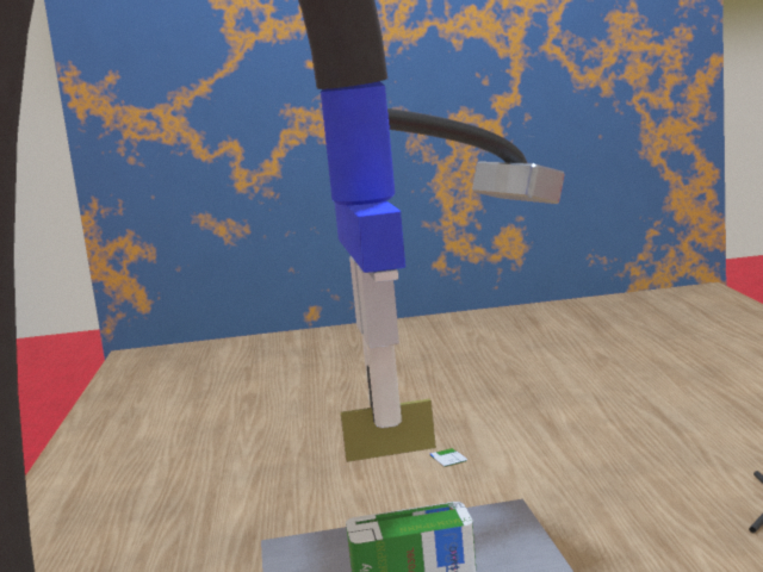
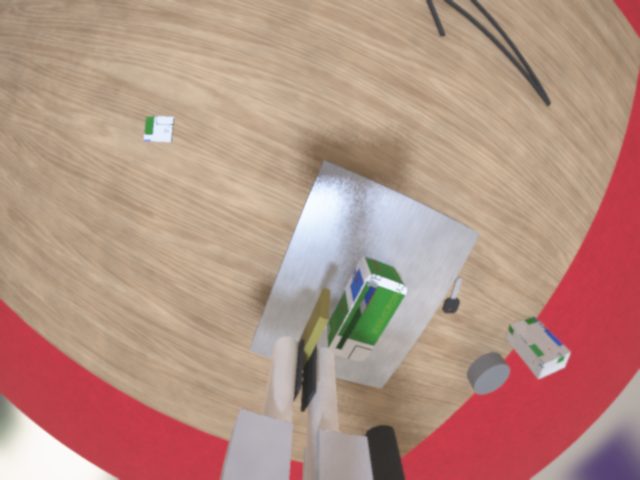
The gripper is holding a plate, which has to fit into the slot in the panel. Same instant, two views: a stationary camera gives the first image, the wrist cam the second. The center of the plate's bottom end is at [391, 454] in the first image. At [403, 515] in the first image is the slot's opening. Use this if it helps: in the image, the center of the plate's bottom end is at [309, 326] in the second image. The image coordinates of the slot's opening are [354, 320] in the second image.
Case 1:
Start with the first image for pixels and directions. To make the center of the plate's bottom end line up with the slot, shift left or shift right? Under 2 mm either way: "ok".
right

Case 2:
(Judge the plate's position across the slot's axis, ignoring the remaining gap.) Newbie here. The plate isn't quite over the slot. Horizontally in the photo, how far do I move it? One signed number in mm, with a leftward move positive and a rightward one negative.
-4.3 mm

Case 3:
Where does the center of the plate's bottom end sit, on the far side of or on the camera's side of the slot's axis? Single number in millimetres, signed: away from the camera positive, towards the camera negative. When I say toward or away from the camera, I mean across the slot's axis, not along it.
38.0

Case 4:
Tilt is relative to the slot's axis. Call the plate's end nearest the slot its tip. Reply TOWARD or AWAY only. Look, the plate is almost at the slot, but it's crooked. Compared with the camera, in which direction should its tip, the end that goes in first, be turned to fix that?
AWAY

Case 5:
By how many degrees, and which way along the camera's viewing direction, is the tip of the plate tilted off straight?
4° toward the camera

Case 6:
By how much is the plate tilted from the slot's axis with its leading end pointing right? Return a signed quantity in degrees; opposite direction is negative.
1

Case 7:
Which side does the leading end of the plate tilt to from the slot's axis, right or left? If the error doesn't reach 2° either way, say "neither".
neither
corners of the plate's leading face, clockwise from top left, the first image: [345, 460], [434, 446], [436, 448], [346, 462]
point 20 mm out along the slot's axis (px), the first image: [400, 487]
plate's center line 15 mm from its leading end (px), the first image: [388, 433]
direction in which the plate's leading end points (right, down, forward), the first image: [0.11, 0.98, 0.15]
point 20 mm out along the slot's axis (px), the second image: [357, 335]
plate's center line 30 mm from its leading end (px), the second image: [304, 354]
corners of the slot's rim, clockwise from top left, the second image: [370, 286], [376, 288], [341, 350], [335, 348]
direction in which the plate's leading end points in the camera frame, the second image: [0.06, -0.29, 0.95]
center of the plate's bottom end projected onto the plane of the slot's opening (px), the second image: [310, 305]
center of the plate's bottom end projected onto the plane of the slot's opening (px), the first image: [394, 491]
